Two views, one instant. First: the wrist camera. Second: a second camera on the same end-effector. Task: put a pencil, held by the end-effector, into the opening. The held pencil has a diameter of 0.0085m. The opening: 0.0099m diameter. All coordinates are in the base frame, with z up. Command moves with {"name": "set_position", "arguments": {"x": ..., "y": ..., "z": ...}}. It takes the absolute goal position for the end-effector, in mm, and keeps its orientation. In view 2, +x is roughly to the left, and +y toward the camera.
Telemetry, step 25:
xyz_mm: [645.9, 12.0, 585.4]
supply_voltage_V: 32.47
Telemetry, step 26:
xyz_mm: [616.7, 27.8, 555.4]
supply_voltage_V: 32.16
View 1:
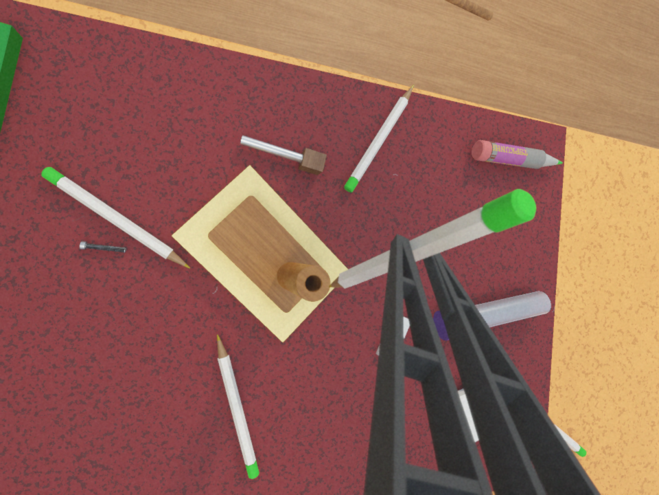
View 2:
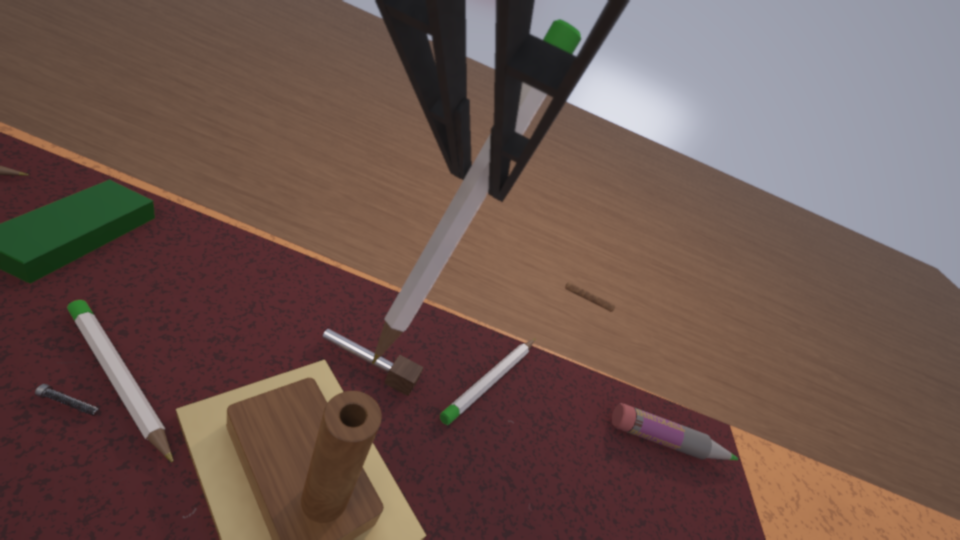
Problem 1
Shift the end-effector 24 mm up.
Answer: {"name": "set_position", "arguments": {"x": 616.7, "y": 27.8, "z": 579.4}}

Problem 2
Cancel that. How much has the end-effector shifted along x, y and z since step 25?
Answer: [-29.2, 15.8, -30.0]

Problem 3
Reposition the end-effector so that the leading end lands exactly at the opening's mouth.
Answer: {"name": "set_position", "arguments": {"x": 617.5, "y": 28.8, "z": 524.8}}
